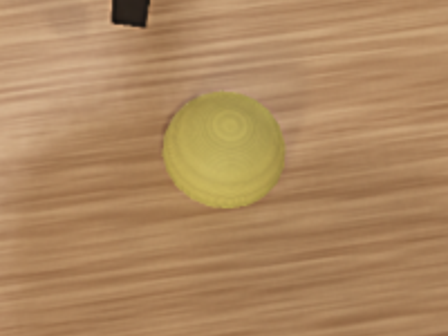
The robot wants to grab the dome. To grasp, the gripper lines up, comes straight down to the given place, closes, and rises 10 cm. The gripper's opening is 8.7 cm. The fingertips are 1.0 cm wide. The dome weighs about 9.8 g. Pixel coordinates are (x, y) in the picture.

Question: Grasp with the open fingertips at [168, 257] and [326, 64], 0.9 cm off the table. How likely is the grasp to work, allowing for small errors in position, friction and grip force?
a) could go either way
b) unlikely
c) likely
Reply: a
